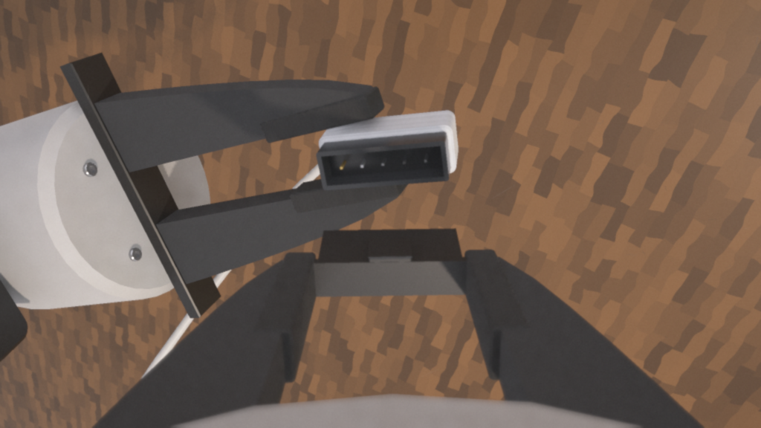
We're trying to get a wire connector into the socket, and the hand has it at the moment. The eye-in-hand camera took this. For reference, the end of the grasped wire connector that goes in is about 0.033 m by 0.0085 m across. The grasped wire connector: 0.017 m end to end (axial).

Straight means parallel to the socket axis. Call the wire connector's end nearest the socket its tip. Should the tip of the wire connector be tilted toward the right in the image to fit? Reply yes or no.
yes
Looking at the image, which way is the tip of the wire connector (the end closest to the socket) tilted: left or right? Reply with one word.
left
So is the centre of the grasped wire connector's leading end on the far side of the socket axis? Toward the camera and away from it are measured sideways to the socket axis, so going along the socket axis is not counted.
Yes
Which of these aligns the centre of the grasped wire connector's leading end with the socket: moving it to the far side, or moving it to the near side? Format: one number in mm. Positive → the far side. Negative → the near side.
-9.6
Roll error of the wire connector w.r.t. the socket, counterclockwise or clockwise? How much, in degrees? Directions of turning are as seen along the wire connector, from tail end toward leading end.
7 degrees clockwise
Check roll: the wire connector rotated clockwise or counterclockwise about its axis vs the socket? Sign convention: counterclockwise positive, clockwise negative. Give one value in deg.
-7
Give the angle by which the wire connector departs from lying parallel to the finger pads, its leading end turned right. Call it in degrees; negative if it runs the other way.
0
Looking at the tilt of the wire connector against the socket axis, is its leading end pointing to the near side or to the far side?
Far side
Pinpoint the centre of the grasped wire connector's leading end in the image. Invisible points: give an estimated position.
[389, 243]
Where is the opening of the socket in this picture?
[382, 166]
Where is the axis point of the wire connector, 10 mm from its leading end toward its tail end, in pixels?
[390, 263]
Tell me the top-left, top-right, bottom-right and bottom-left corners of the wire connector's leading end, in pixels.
[323, 229], [455, 227], [454, 257], [325, 259]
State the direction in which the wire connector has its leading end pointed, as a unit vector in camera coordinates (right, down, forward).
[0.00, -0.44, 0.90]
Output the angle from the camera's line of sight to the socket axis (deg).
24
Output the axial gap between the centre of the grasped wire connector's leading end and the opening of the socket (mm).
22.1
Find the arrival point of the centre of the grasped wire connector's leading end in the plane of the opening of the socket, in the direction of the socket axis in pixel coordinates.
[401, 205]
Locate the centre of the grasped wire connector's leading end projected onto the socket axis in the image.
[368, 200]
